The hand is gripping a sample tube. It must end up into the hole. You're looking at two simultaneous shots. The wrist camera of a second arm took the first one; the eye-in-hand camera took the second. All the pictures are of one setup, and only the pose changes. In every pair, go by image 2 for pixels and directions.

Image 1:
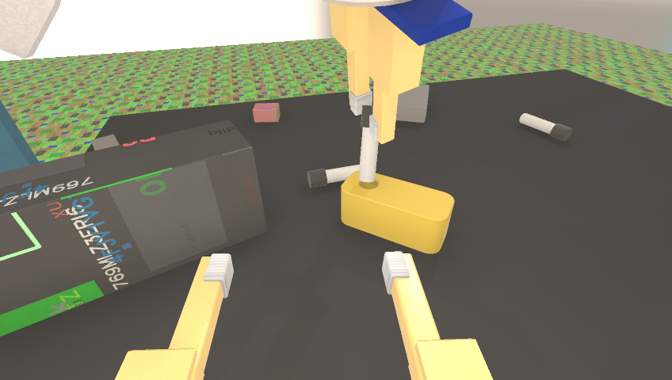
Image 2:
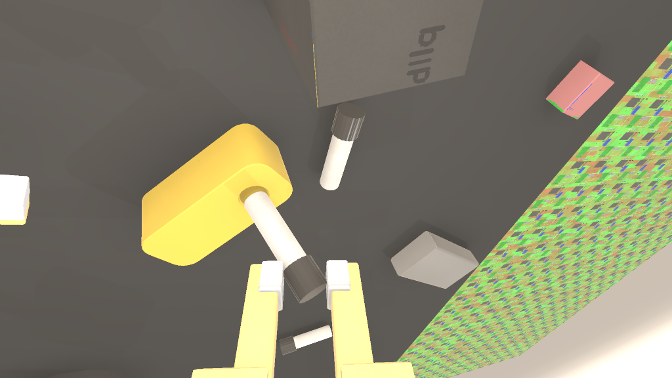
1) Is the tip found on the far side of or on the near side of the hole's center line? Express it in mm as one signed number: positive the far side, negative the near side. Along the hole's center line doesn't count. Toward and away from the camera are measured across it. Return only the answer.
-2

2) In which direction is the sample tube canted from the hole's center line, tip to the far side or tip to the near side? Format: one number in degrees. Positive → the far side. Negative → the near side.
-15
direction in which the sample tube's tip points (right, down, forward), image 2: [-0.56, -0.75, 0.36]

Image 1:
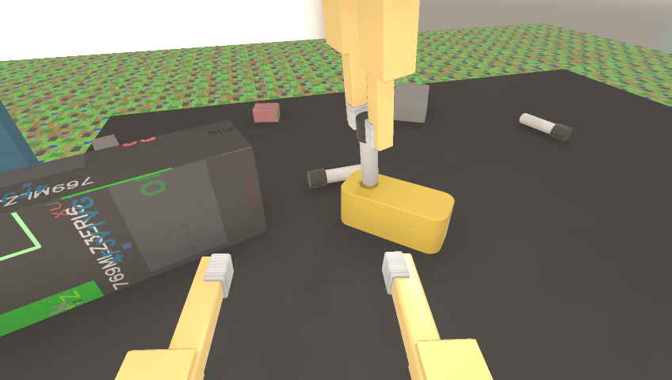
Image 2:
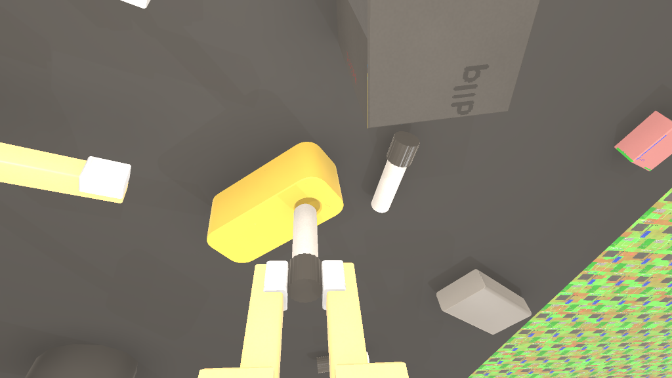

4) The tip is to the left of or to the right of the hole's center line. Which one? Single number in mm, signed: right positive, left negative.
-2

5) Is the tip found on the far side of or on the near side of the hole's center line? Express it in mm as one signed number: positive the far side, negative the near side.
0

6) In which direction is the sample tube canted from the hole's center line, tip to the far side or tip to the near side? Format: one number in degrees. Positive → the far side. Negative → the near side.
8
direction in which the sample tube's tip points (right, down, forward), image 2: [-0.06, -0.57, 0.82]

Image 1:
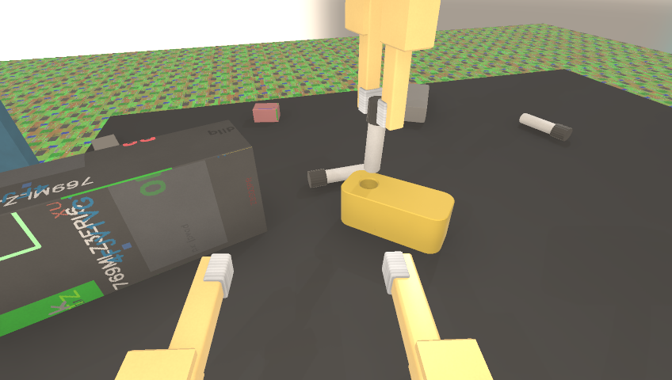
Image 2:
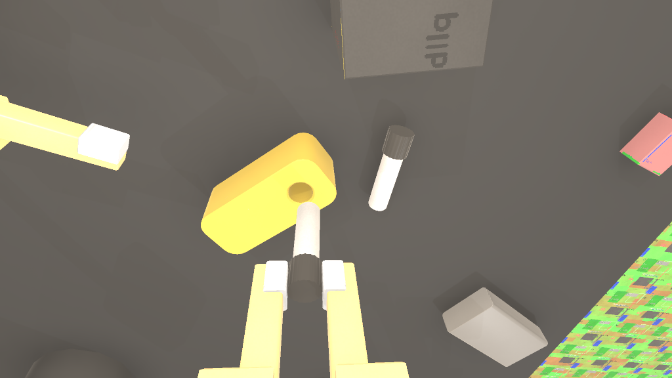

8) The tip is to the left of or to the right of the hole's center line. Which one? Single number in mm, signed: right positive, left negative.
4

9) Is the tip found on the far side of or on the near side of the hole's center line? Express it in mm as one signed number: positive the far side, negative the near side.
4

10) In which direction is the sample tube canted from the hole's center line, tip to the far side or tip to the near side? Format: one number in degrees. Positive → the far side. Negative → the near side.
-2
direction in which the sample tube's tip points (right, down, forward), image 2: [-0.02, -0.59, 0.80]

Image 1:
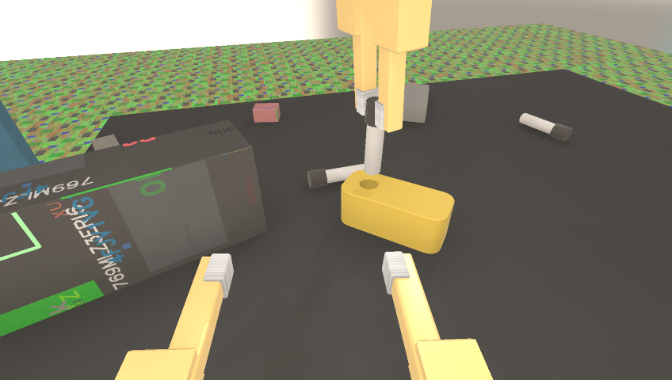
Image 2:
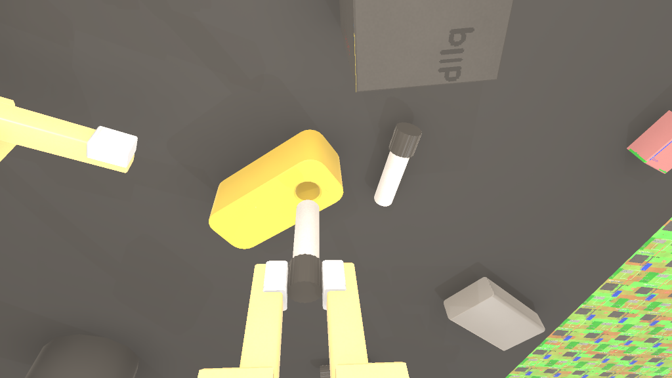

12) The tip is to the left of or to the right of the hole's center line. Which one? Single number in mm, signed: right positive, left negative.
0

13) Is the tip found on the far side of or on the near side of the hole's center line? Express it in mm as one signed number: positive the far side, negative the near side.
2

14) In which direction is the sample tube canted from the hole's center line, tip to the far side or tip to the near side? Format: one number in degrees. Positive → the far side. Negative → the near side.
0
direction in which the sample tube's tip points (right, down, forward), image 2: [-0.03, -0.62, 0.78]
